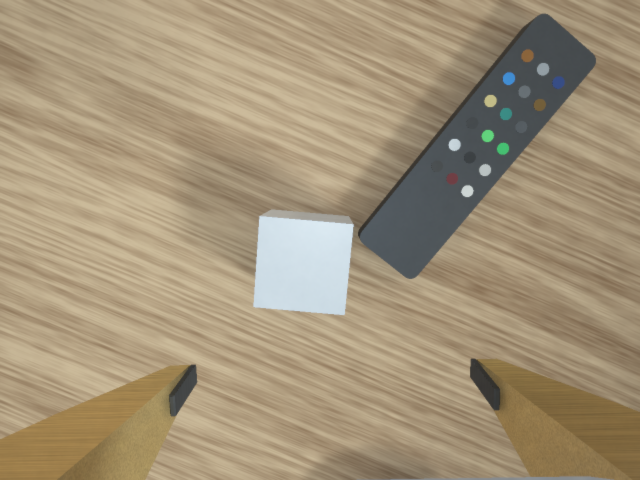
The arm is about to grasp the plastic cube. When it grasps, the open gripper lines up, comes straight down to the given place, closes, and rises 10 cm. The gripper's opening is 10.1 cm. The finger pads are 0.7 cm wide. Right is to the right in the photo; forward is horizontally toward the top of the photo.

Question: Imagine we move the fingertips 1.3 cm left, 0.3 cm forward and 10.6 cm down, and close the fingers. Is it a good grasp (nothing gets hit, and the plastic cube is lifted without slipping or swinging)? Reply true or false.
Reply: true

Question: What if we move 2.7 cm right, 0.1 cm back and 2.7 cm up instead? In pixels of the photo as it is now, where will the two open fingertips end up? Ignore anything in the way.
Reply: (259, 414) and (588, 408)

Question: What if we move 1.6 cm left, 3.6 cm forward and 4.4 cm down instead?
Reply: (186, 256) and (406, 250)

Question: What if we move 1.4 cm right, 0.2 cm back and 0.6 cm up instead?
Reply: (230, 385) and (515, 380)

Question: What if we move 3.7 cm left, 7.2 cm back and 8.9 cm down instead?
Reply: (184, 419) and (352, 416)
